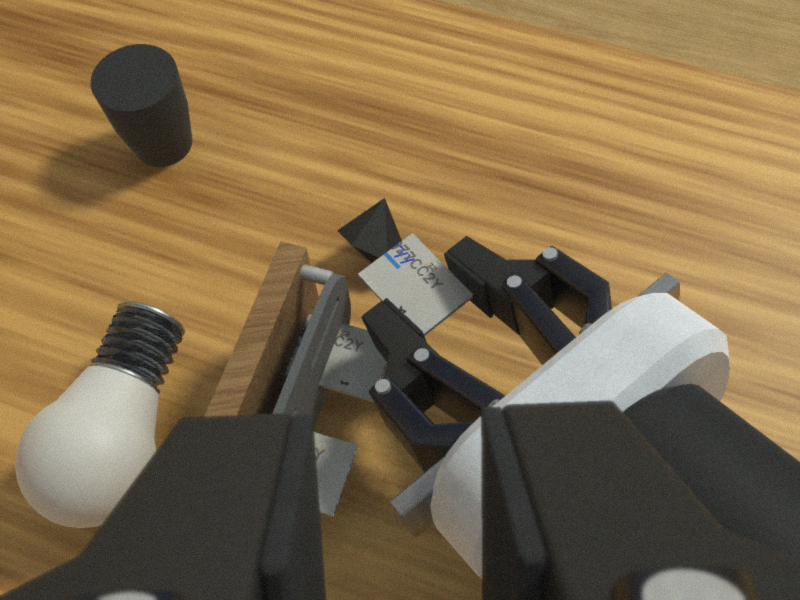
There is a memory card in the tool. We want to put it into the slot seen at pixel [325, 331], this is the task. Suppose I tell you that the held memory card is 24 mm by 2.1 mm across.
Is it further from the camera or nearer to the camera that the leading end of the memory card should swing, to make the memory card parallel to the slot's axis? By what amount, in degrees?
17 degrees nearer
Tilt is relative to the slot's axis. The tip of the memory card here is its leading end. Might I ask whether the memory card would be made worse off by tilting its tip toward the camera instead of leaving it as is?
No
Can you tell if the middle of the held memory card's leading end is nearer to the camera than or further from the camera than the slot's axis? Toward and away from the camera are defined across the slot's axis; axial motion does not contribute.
further
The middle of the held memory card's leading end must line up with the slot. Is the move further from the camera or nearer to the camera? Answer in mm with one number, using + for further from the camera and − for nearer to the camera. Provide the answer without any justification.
-16
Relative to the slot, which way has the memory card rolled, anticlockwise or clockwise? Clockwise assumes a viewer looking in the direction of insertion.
anticlockwise
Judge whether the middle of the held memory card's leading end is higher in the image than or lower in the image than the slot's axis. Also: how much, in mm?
30 mm higher
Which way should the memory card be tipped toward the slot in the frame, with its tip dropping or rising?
dropping
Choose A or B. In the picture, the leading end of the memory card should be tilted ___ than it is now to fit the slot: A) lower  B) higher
A
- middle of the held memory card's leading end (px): (385, 254)
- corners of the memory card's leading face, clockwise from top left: (357, 273), (412, 232), (412, 235), (358, 276)
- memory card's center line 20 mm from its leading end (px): (422, 293)
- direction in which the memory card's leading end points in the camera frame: [-0.63, -0.67, 0.39]
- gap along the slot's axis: 10 mm
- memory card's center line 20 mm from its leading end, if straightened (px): (441, 268)
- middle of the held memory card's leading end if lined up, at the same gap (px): (353, 339)
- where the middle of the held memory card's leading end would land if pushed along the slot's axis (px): (359, 247)
